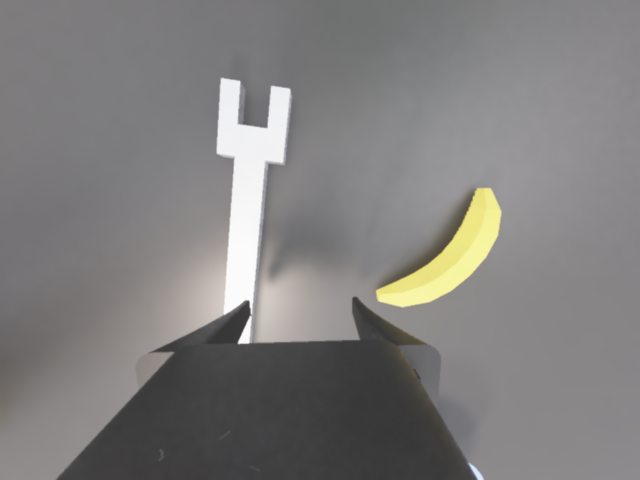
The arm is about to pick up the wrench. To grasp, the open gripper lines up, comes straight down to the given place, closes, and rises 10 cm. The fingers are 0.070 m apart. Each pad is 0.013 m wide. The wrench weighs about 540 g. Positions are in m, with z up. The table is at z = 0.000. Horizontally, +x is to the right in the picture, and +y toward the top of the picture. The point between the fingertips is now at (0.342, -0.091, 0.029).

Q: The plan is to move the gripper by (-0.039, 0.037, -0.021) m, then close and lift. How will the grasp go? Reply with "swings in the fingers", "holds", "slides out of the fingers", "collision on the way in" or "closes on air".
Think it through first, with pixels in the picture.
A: Open fingertips: (203, 248) and (296, 246)
Their height above the table: 0.007 m
Way in: clear.
The fingers overlap it by 0.005 m from their tips.
Width at the pads: 0.022 m
Once gripped, the pads press on it about 5° from head-on.
Weight: about 540 g
Center of mass: (245, 247), 0.000 m horizontally from the middle of where it's gripped
The pads can hold that.
Answer: holds

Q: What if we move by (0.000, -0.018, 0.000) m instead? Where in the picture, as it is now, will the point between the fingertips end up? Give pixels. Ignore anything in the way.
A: (301, 330)

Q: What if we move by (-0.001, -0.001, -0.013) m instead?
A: (301, 299)
